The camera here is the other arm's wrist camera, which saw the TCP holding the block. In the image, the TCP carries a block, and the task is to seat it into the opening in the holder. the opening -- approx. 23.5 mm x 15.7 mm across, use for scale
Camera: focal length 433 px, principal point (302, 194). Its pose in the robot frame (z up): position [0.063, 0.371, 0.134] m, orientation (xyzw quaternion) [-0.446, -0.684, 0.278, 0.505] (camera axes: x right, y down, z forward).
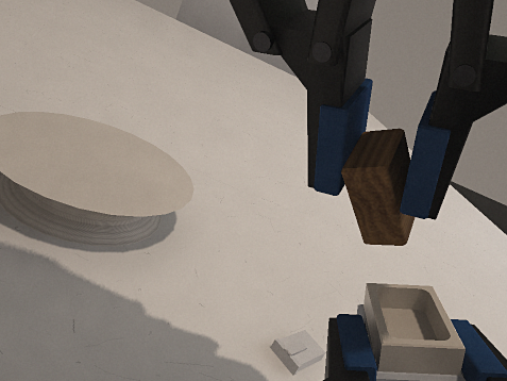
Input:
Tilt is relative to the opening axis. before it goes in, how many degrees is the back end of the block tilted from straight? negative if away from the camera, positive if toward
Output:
+19°
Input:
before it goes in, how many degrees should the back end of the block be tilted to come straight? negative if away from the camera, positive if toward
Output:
-19°
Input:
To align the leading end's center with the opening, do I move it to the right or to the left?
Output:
right
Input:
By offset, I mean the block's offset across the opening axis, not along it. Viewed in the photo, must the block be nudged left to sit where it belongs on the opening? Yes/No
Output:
No
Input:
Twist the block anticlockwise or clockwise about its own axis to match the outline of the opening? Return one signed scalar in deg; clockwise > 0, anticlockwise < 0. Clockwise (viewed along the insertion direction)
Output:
-25
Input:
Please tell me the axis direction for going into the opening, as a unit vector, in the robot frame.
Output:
[0.00, 0.40, -0.92]
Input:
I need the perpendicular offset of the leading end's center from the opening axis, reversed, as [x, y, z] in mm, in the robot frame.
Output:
[22.2, 4.0, 1.8]
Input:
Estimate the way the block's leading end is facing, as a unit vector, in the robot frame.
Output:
[-0.25, 0.67, -0.70]
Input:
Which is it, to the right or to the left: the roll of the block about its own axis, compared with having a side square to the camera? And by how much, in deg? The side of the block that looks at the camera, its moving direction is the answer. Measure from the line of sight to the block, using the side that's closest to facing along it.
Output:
left, 23 degrees
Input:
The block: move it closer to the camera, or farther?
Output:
Closer
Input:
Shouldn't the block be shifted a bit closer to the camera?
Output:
Yes
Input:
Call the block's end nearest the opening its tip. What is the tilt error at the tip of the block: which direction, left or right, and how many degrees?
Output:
Right, 17°
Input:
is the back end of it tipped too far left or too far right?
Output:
left
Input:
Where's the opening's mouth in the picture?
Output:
(410, 311)
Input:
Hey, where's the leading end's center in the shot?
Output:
(392, 223)
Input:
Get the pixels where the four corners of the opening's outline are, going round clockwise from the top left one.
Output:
(375, 286), (427, 289), (453, 341), (389, 338)
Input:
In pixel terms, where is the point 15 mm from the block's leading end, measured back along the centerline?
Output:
(382, 183)
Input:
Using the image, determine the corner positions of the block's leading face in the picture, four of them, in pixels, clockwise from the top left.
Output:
(382, 203), (418, 203), (404, 245), (366, 244)
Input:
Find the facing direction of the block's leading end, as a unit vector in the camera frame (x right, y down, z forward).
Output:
[0.31, 0.80, 0.52]
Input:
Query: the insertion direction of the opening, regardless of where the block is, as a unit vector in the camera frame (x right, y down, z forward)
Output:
[-0.05, 0.94, 0.33]
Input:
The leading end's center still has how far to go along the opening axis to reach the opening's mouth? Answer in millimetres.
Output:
15.8 mm
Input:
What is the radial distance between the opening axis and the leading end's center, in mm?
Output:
22.7 mm
